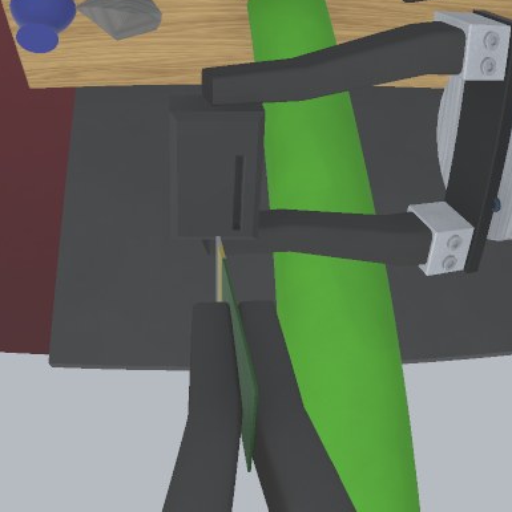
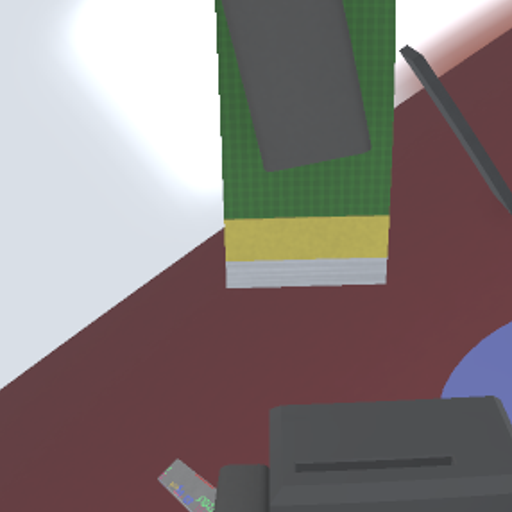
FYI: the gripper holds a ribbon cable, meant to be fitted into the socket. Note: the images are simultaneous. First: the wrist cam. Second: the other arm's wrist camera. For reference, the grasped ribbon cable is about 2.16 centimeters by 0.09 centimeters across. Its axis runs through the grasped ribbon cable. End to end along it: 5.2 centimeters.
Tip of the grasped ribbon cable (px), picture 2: (306,284)
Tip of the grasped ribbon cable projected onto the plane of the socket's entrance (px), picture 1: (213,224)
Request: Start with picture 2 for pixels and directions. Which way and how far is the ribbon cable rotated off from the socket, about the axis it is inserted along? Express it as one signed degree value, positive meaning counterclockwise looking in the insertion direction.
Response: +2°
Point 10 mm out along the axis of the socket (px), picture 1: (242,211)
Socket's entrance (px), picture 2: (375,463)
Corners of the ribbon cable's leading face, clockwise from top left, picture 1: (215,236), (219,236), (219,310), (216,310)
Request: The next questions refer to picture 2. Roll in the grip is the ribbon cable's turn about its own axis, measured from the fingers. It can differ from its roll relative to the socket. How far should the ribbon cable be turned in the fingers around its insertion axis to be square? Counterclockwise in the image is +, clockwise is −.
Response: -2°
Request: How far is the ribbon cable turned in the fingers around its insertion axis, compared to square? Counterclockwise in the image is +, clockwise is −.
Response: 2°
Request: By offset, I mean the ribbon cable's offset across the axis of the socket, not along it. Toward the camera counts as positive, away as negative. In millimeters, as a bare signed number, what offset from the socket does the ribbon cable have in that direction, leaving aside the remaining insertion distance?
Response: -5.9
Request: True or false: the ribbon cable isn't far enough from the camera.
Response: False
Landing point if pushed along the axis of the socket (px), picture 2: (309,439)
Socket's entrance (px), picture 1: (238,194)
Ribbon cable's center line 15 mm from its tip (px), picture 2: (307,180)
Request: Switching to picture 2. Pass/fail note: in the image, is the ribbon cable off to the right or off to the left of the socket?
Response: Off to the left
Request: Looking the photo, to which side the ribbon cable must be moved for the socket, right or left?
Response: Right
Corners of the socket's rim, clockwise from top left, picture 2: (296,462), (452,454), (455,463), (296,471)
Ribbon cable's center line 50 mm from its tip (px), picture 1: (250,423)
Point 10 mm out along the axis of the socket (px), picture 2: (378,404)
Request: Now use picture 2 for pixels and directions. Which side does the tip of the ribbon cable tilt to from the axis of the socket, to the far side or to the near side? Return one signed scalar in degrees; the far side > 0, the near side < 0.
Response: 4
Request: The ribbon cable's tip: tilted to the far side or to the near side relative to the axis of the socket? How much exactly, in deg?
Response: Far side, 4°
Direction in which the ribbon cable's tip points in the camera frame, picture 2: [0.04, 0.87, 0.50]
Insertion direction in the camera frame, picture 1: [0.10, -0.45, 0.89]
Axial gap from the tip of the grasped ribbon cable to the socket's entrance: 25.3 mm
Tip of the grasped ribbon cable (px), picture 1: (218,274)
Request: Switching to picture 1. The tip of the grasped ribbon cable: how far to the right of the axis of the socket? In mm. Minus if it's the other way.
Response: -8.1
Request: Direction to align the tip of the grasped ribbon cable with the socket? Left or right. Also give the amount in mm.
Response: Right, 8.1 mm
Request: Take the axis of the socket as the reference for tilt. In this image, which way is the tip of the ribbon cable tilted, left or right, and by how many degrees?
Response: Left, 4 degrees
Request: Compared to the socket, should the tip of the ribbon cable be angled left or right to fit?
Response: Right.
